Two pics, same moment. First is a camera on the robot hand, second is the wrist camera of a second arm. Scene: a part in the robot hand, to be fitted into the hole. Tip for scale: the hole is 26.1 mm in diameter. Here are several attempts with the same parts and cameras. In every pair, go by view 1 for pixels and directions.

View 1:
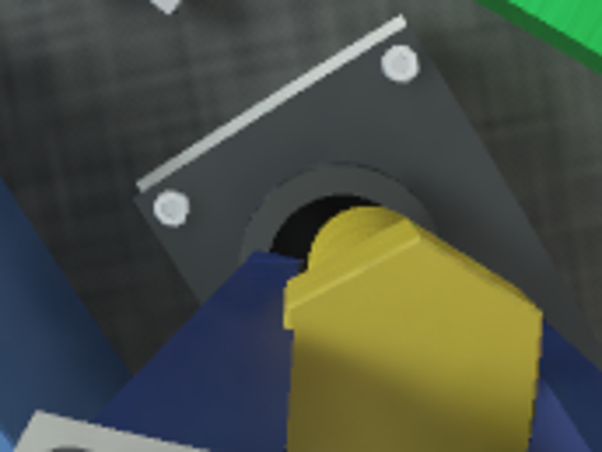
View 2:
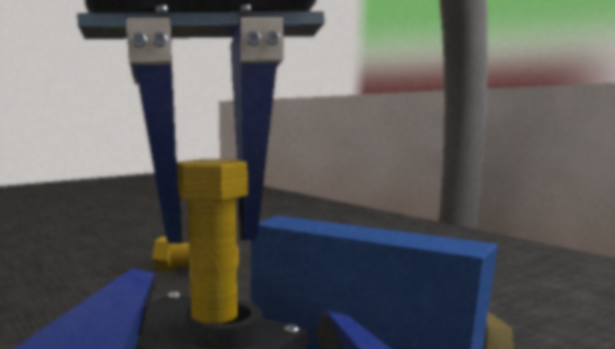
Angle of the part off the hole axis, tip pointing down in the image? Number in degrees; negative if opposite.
0

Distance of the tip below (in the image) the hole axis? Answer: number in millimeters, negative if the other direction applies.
-0.4

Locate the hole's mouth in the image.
[341, 268]

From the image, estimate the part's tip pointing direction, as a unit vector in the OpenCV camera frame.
[-0.04, -0.13, 0.99]

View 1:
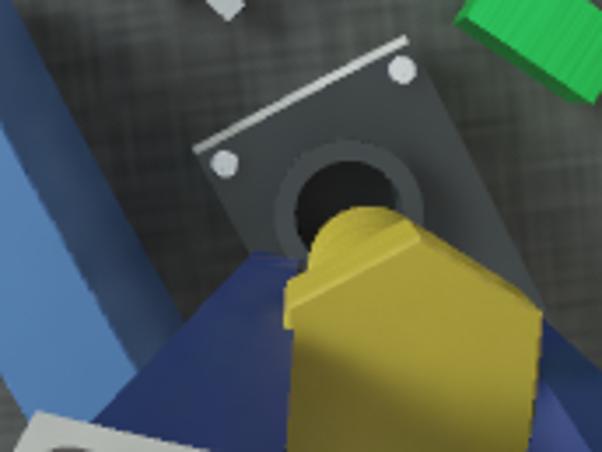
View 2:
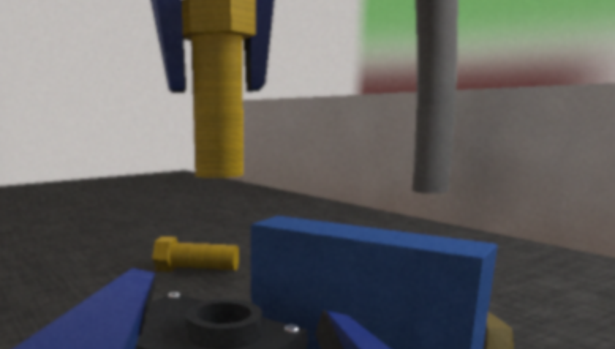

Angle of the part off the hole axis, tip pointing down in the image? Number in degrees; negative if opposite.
-1

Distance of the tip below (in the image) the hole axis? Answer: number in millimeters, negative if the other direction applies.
2.2

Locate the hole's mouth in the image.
[349, 215]

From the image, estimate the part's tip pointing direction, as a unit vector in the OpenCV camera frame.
[-0.04, -0.13, 0.99]

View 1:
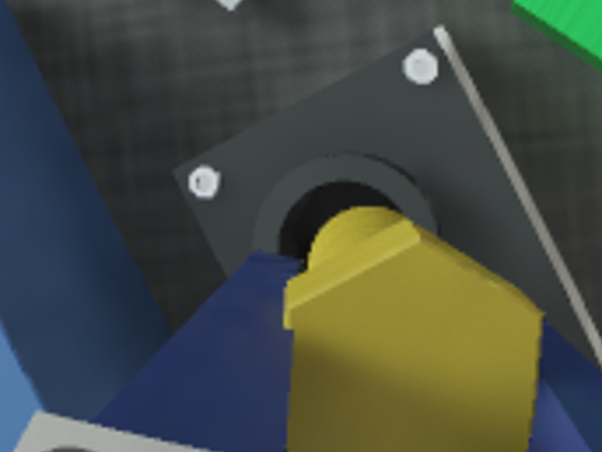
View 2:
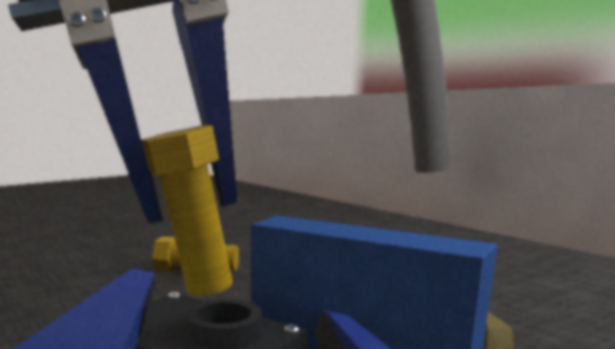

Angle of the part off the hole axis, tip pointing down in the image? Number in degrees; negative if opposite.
-2

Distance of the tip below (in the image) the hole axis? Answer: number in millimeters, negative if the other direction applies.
1.1

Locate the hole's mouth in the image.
[344, 249]

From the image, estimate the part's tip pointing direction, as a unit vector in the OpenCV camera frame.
[-0.04, -0.13, 0.99]

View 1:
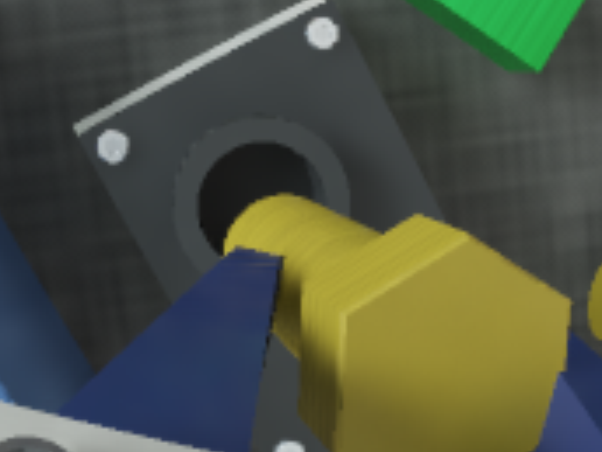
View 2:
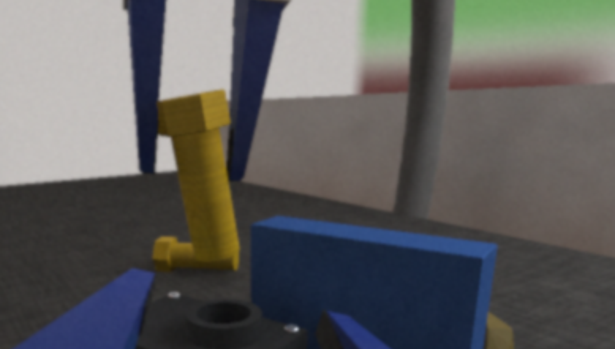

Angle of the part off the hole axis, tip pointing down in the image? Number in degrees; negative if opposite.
-1

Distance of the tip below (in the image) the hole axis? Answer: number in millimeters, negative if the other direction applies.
4.8

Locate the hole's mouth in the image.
[262, 206]

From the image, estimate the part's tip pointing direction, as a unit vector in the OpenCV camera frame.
[-0.33, -0.16, 0.93]

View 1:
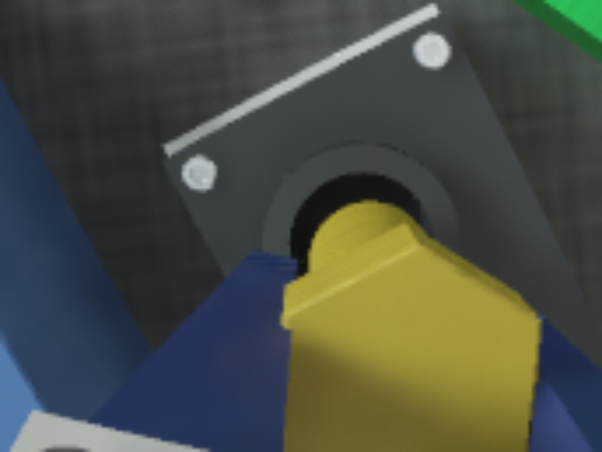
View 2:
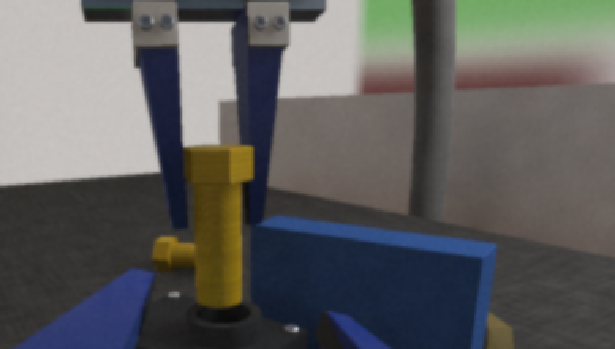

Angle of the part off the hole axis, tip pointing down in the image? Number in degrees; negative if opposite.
0

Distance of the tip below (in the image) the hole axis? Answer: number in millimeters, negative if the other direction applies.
2.0

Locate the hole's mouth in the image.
[361, 244]

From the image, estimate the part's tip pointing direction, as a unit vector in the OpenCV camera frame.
[-0.04, -0.16, 0.99]
